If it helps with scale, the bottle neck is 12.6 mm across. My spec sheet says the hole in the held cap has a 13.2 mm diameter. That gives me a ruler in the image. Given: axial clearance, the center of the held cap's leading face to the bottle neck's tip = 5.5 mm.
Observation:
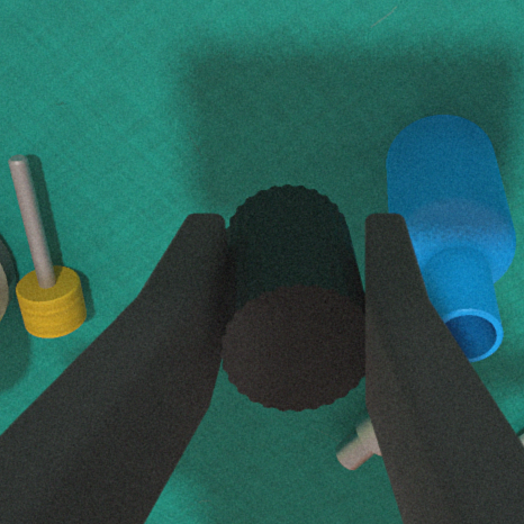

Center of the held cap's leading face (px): (287, 240)
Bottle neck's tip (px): (466, 337)
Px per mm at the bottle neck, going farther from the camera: 4.3
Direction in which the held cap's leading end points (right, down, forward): [-0.13, -0.45, 0.88]
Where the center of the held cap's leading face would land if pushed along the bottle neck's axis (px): (290, 220)
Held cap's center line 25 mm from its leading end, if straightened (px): (272, 359)
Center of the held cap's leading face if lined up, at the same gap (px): (470, 360)
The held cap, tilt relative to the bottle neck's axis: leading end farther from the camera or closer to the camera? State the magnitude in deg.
Farther, 7.5°
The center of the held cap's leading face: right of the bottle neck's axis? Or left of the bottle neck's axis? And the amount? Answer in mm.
Left, 28.2 mm
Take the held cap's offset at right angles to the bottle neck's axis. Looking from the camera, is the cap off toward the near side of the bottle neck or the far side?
Near side
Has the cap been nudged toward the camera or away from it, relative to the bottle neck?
Toward it
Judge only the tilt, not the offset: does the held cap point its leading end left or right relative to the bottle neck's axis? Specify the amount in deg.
Left, 7.7°
